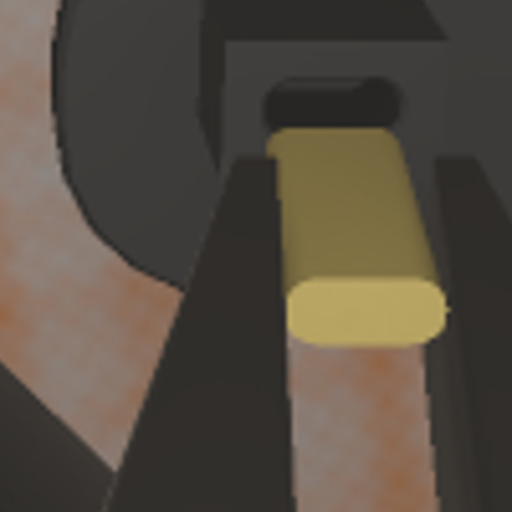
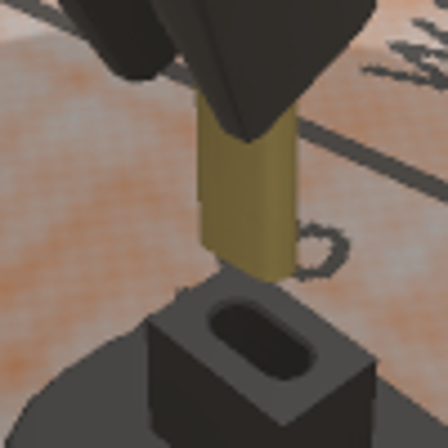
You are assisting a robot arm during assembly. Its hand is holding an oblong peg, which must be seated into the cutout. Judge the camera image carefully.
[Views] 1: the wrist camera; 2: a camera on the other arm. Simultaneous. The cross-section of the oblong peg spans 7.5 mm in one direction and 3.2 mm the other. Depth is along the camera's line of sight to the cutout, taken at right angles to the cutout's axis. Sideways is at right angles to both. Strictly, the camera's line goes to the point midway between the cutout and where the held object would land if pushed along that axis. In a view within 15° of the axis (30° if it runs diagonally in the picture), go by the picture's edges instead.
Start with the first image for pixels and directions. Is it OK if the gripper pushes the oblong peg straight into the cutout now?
Not yet. Tilt the oblong peg's tail end 3.7° right and 7.5° away from the camera, pivoting on its tip. Shift the oblong peg 1.1 mm right. Then push it straight in.
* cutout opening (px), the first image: [334, 111]
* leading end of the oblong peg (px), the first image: [333, 155]
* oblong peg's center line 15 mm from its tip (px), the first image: [350, 238]
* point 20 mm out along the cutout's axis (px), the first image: [400, 248]
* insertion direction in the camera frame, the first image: [-0.11, -0.32, 0.94]
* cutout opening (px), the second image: [260, 337]
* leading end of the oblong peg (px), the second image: [248, 252]
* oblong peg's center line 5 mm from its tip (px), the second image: [247, 186]
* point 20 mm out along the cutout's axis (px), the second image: [264, 98]
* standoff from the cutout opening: 6.8 mm
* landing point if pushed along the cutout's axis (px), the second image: [247, 328]
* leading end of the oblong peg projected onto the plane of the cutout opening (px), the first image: [313, 112]
